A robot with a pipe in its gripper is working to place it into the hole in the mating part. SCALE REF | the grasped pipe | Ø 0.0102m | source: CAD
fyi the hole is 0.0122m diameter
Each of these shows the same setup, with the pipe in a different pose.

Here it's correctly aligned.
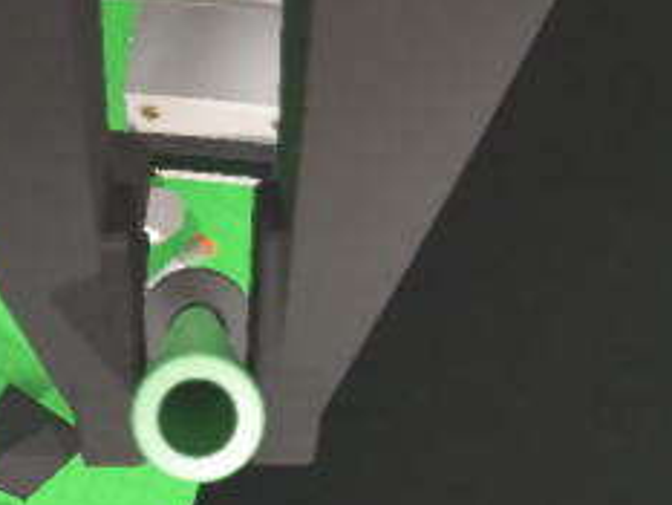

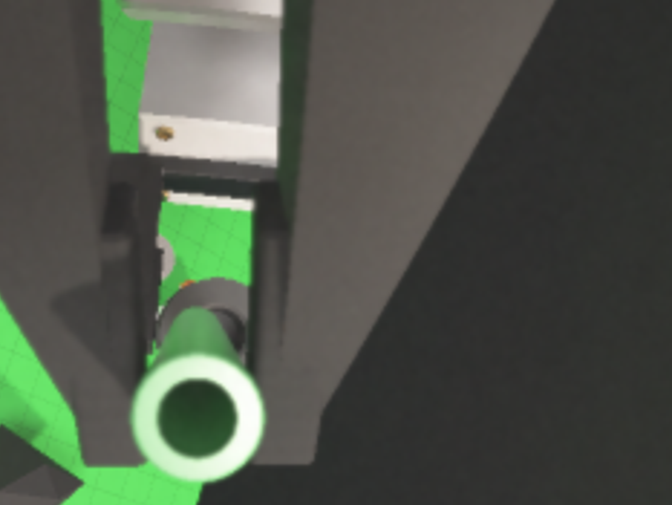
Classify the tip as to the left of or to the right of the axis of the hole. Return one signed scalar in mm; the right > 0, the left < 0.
-5.1
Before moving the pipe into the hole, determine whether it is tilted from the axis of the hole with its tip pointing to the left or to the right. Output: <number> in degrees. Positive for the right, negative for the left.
2
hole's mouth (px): (218, 334)

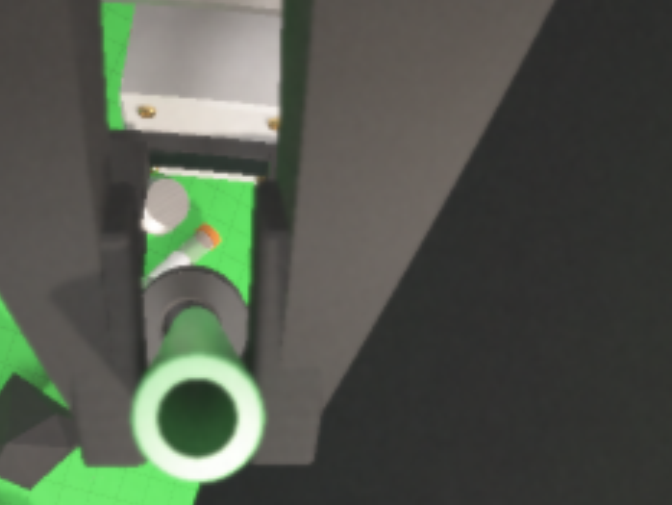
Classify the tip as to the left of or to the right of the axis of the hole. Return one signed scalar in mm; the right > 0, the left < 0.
1.6
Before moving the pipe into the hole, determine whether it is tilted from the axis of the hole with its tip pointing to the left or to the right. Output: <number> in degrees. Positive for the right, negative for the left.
-1
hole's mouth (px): (189, 328)

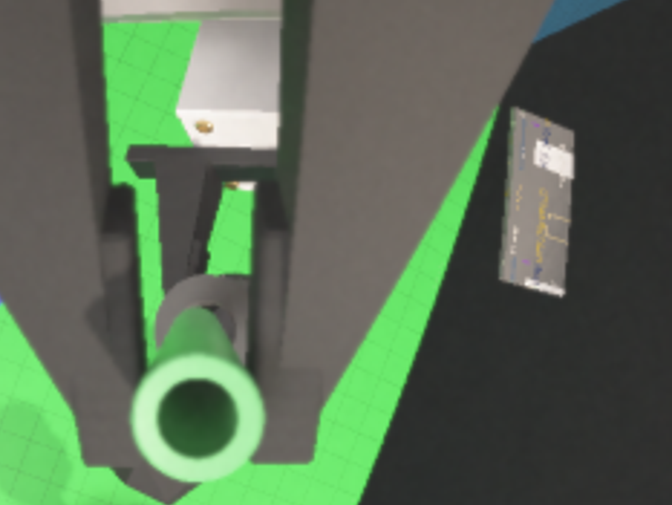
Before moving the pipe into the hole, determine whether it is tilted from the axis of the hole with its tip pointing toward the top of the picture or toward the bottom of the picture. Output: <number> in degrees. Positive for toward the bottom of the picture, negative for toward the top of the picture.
-4
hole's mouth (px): (206, 330)

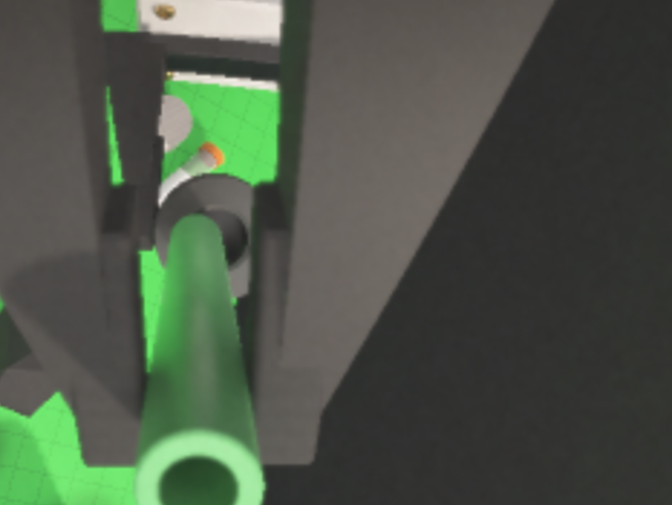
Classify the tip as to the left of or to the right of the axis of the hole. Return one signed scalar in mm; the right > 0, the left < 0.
-4.4
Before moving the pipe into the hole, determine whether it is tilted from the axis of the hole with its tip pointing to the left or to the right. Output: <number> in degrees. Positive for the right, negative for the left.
0
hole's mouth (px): (217, 239)

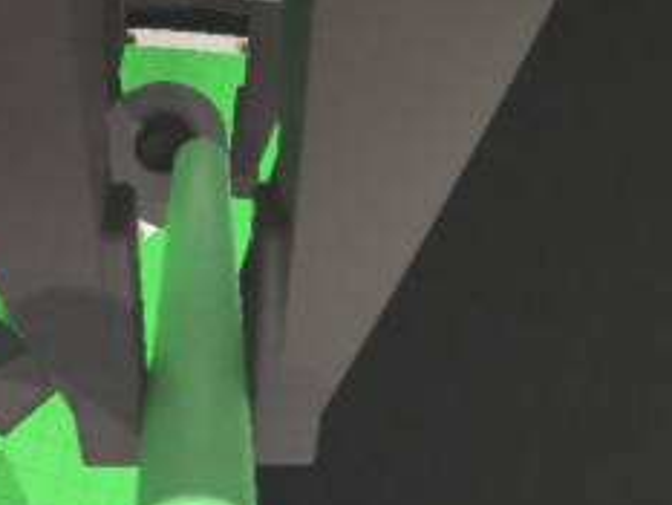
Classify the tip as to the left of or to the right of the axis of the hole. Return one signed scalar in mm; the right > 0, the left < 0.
7.3
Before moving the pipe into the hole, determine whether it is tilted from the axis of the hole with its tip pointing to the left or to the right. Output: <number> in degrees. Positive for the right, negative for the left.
1
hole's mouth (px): (163, 141)
